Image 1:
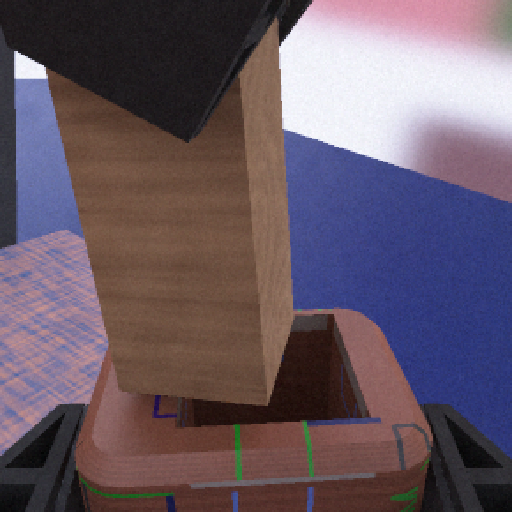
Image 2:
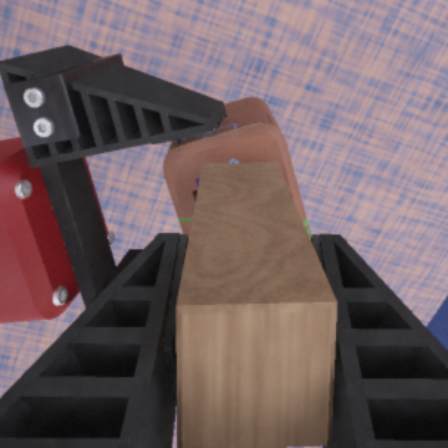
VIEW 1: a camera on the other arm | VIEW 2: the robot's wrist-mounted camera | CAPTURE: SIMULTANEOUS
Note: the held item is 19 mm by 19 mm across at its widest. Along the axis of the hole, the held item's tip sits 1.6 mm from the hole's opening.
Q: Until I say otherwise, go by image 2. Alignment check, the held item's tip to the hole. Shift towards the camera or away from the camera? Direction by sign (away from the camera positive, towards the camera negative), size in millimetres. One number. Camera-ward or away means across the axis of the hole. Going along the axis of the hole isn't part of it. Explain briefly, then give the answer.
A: Image 2: tip at [239, 197], hole at [247, 218]
Image 1: tip at [214, 355], hole at [266, 362]
Let g be the gap along the axis, d the offset away from image 2's camera, and s the offset to the right in image 2
s ≈ -1.3 mm
In image 2 it looks -5.6 mm out along the axis: 0.44 g + 0.9 d + 0.01 s = -5.6
In image 1 it looks 0.9 mm out along the axis: 0.8 g - 0.05 d + 0.6 s = 0.9
Solving: g = 1.7 mm, d = -7.0 mm
Answer: 7.0
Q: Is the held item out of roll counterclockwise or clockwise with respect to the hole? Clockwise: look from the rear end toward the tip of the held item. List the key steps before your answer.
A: Across its tip, its midline runs from [205, 197] to [273, 197]
Matched to the hole, that would run from [207, 206] to [272, 187]
So it's rolled about 16° clockwise
Answer: Clockwise
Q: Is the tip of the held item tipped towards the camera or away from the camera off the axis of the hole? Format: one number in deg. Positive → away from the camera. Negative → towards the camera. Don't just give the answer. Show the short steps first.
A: If it were straight, the held item would be seen about 24° from end-on
It's seen about 20° from end-on
Its rear end leans 24 - 20 = 4° towards the camera, so its tip points away from the camera
Answer: 4
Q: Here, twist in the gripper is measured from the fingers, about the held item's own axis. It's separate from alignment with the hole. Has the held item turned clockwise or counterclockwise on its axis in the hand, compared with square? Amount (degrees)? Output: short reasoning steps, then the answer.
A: Across its tip, its midline runs from [205, 197] to [273, 197]
Square in the fingers, that would run from [205, 197] to [273, 197]
So it's rolled about 0°
Answer: 0°
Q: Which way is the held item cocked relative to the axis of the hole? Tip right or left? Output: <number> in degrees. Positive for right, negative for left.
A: 0
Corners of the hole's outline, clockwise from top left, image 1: [186, 320], [333, 313], [371, 417], [175, 428]
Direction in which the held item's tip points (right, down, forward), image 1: [0.08, 0.91, 0.42]
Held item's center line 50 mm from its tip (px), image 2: [250, 315]
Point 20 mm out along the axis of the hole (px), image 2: [252, 259]
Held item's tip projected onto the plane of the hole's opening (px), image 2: [239, 194]
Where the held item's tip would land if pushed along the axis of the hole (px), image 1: [215, 365]
